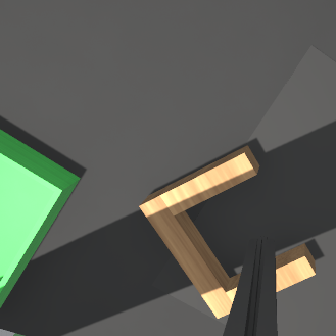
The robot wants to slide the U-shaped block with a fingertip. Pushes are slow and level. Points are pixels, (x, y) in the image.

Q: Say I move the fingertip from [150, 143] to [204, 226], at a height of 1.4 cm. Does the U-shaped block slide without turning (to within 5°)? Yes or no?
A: Yes
